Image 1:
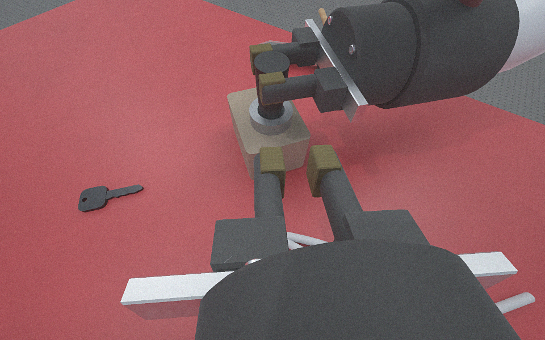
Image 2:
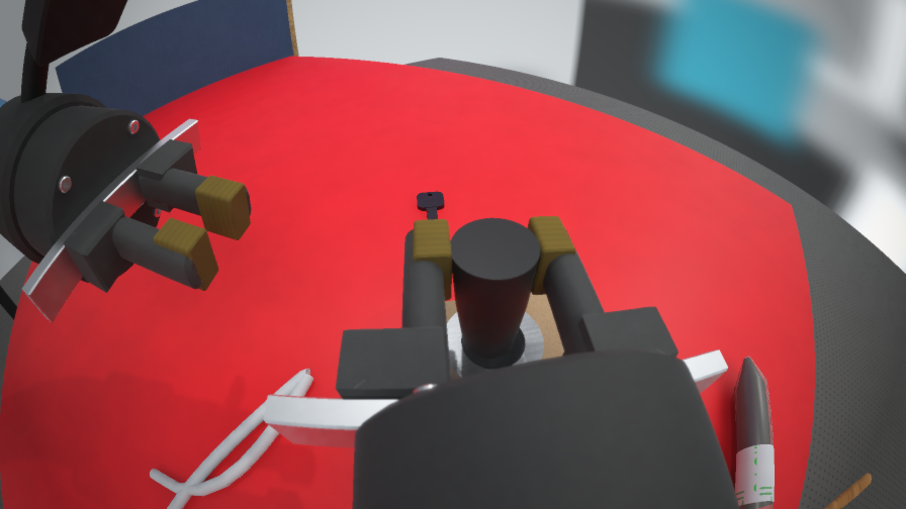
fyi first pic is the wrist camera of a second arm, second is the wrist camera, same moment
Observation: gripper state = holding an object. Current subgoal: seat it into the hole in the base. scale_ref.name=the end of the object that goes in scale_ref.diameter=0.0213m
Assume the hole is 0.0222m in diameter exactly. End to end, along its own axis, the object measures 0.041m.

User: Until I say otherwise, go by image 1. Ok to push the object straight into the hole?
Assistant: No. Swing the object's tail end 2° away from the camera, pivoting on its tip. Shift the object 1.9 mm away from the camera. Then slide it straight in.
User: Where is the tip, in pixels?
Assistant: (270, 109)
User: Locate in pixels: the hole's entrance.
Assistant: (271, 109)
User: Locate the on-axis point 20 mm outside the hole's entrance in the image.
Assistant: (271, 89)
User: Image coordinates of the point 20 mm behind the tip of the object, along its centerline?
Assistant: (271, 88)
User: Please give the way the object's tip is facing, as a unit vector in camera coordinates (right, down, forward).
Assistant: [-0.03, 0.47, 0.88]
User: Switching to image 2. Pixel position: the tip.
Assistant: (488, 335)
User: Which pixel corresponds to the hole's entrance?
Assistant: (493, 340)
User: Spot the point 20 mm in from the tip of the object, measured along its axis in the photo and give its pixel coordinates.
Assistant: (491, 299)
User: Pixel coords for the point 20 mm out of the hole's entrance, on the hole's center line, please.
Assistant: (499, 305)
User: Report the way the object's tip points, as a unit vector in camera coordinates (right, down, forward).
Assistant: [0.04, 0.72, 0.69]
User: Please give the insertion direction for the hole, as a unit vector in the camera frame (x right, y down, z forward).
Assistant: [0.00, 0.73, 0.69]
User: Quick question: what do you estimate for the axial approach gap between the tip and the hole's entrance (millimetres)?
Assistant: 2.3
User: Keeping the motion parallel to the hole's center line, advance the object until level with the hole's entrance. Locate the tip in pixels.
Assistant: (488, 339)
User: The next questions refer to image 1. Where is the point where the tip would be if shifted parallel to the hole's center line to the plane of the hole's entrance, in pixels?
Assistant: (270, 111)
